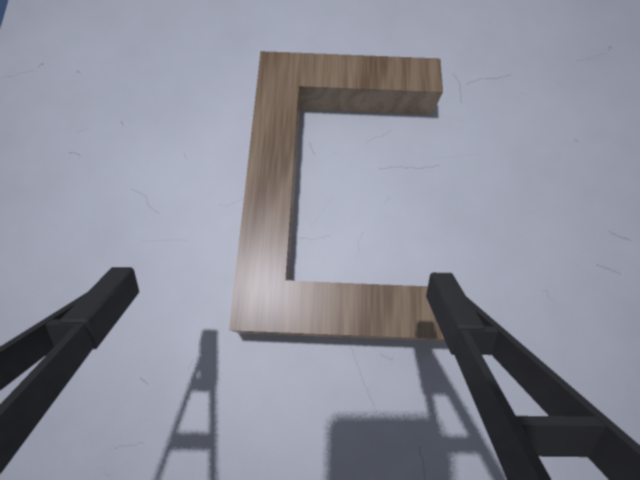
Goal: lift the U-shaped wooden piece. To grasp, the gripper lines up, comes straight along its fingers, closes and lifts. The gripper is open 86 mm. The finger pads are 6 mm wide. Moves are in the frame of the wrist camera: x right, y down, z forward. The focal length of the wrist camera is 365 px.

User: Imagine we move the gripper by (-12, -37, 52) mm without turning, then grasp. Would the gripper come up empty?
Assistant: Yes
